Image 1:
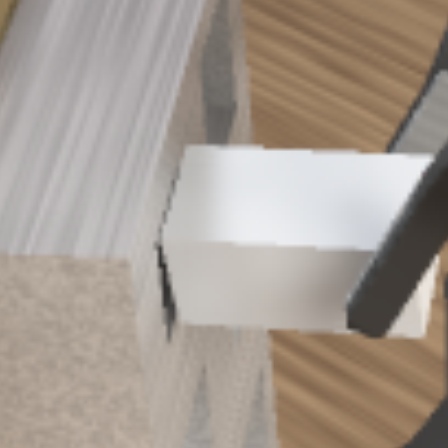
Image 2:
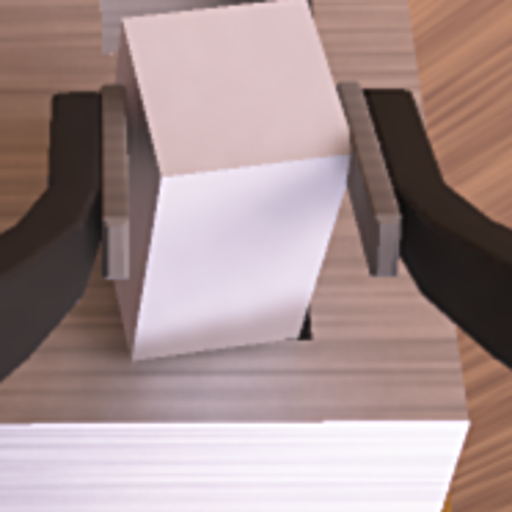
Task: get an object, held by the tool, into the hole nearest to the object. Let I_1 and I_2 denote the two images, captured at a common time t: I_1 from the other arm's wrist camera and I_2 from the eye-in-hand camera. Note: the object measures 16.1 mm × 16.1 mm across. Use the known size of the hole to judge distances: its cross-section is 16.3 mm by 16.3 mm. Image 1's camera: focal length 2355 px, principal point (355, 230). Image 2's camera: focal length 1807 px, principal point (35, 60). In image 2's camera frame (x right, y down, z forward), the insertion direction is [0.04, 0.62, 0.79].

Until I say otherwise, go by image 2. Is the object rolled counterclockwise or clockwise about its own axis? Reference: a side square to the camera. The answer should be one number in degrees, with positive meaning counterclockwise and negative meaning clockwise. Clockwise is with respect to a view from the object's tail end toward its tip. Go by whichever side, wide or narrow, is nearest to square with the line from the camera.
+23

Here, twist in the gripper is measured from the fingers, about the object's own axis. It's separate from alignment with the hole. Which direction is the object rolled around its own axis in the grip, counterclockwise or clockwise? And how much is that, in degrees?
10 degrees counterclockwise

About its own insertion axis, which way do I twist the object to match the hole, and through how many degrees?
Clockwise, through 10 degrees.

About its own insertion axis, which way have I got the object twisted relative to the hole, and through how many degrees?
Counterclockwise, through 10 degrees.

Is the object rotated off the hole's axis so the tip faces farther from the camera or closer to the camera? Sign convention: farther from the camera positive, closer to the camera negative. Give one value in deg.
+1

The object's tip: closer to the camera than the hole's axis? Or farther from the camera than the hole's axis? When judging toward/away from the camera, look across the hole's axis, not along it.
Closer

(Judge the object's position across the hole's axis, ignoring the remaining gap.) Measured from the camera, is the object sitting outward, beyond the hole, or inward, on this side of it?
Inward

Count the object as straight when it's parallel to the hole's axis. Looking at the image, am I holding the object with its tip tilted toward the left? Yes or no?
Yes

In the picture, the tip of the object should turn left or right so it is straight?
right
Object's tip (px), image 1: (183, 234)
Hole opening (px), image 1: (173, 255)
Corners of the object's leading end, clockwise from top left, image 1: (187, 144), (205, 230), (180, 323), (159, 238)
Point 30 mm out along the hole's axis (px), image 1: (409, 263)
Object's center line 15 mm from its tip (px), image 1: (299, 240)
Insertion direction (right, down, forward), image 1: [-0.99, -0.03, 0.11]
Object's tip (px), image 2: (196, 275)
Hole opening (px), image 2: (221, 266)
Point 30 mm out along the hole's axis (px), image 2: (236, 77)
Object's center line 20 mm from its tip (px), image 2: (220, 160)
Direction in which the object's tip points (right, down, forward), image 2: [-0.03, 0.59, 0.80]
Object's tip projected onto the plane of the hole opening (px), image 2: (196, 280)
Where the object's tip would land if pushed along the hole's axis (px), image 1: (175, 233)

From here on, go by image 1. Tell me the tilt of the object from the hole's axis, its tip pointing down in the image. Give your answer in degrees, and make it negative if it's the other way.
-1

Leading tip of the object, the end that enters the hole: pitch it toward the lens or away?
Toward the lens

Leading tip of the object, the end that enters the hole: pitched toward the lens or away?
Away
